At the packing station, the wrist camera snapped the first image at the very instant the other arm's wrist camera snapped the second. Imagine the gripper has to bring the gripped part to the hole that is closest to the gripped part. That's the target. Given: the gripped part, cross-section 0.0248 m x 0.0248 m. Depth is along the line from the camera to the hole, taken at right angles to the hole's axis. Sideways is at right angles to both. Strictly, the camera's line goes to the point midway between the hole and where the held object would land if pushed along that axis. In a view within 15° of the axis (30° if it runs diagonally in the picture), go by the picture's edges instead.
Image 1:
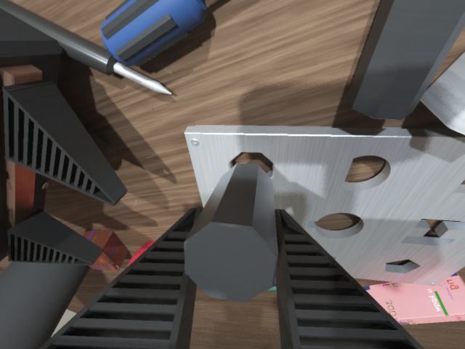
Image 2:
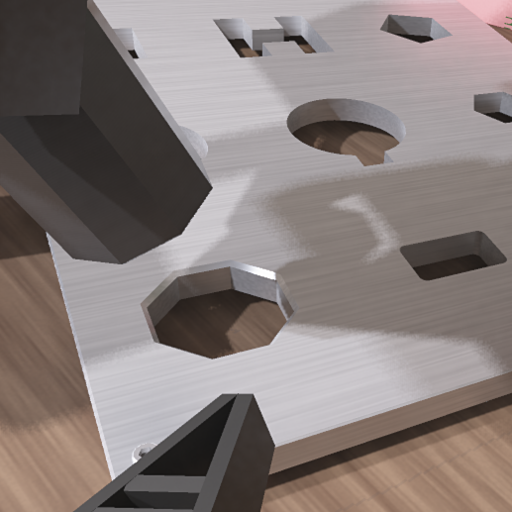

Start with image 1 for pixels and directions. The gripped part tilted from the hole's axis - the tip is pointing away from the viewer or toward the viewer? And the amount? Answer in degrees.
Away, 25.0 degrees

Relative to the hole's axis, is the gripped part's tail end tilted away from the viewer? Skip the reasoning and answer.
No

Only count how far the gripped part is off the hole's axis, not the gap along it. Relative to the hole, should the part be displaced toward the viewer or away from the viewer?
Away from the viewer

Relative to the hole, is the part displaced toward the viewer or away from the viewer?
Toward the viewer
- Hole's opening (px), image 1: [251, 170]
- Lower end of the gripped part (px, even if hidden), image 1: [246, 187]
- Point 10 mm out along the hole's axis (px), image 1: [250, 181]
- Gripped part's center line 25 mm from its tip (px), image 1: [240, 211]
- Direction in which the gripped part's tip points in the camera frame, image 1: [0.14, -0.32, 0.94]
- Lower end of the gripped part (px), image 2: [140, 207]
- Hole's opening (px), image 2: [221, 305]
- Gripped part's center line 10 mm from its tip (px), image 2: [105, 164]
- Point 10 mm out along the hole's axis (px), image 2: [218, 266]
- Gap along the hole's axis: 0.0262 m
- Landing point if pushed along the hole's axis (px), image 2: [157, 321]
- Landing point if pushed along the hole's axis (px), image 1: [250, 154]
